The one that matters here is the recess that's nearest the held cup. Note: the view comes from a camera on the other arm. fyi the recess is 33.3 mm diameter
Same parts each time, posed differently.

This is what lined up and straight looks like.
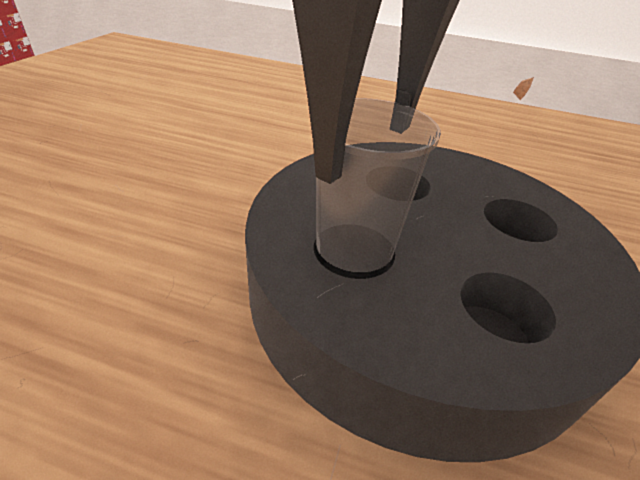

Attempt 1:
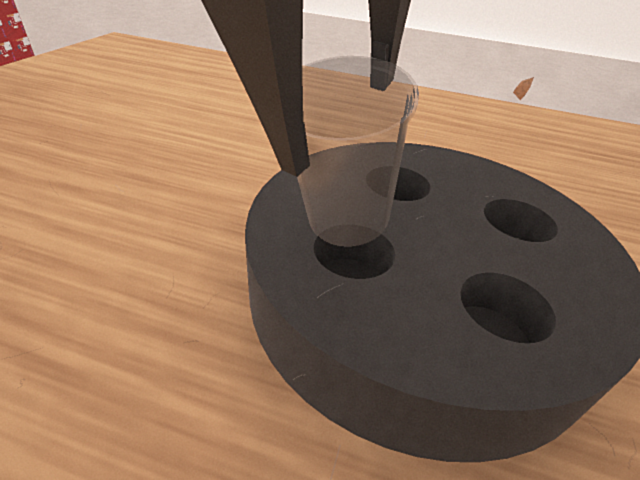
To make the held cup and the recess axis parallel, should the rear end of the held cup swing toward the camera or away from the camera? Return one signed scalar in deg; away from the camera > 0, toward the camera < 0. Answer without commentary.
14
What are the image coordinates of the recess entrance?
[354, 249]

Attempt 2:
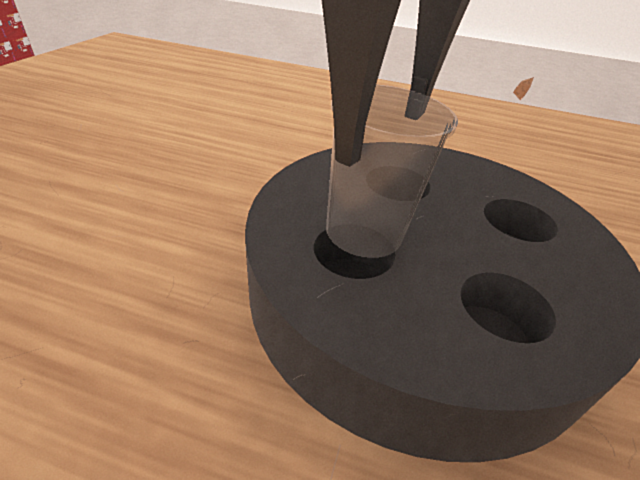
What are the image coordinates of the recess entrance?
[354, 249]

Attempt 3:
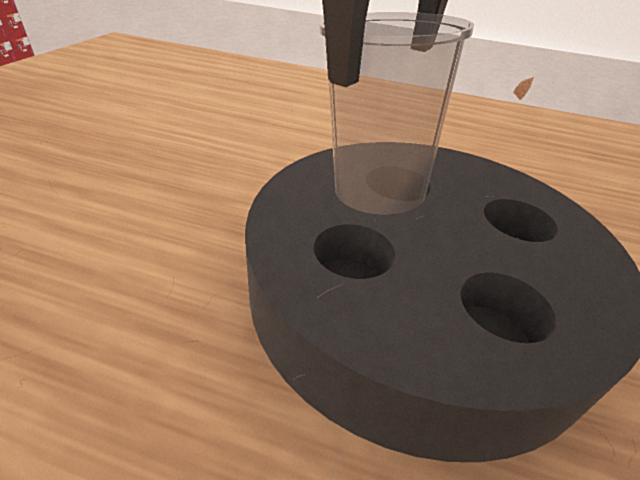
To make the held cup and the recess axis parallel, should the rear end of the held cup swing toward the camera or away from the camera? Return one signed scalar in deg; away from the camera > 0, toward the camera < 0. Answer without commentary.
-2
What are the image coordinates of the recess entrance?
[354, 249]

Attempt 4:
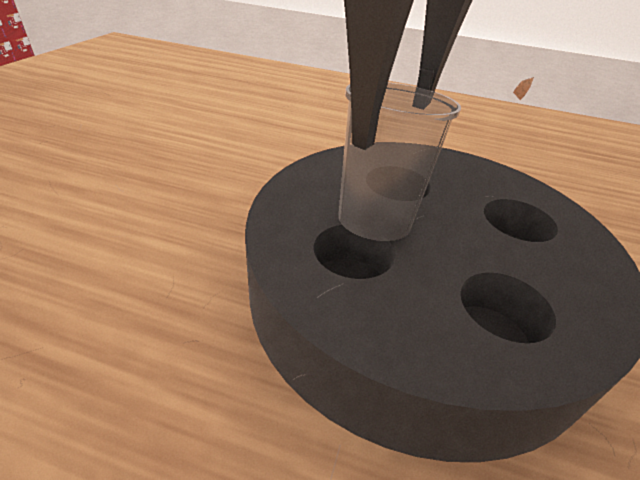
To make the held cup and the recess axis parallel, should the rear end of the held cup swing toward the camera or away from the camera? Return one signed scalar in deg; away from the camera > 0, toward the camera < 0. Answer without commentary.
-6
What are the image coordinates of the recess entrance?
[354, 249]

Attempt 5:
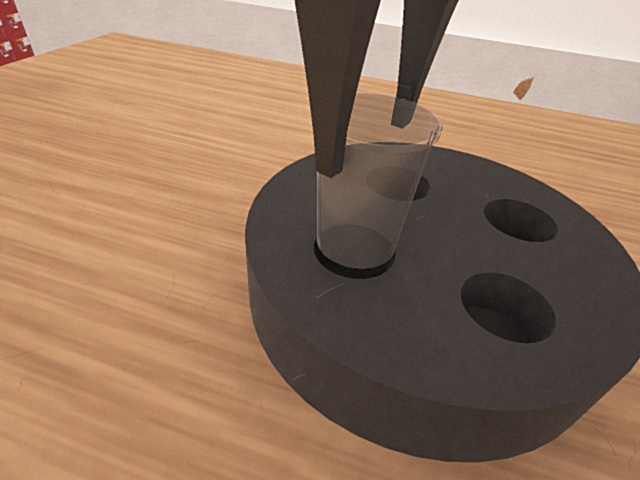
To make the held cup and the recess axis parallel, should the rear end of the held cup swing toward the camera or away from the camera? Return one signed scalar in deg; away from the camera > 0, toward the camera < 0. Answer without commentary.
0
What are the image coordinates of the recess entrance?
[354, 249]

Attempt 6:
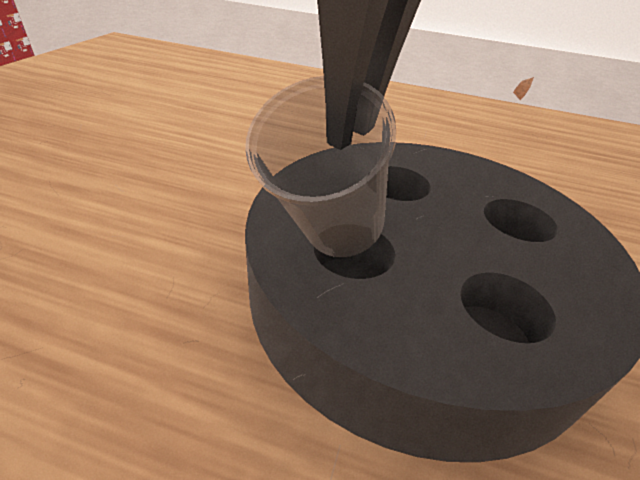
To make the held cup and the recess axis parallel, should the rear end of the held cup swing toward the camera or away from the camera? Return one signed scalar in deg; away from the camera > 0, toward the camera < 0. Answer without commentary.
28
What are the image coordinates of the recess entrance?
[354, 249]

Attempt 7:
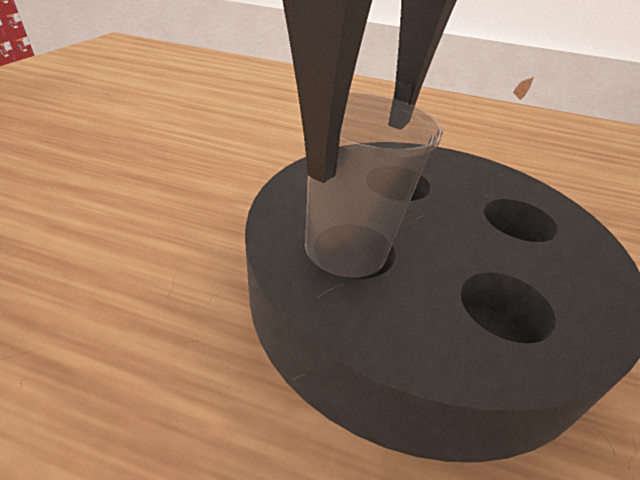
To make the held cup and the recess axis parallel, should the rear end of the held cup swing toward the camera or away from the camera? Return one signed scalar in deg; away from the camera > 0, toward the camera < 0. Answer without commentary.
-1
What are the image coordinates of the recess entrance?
[354, 249]
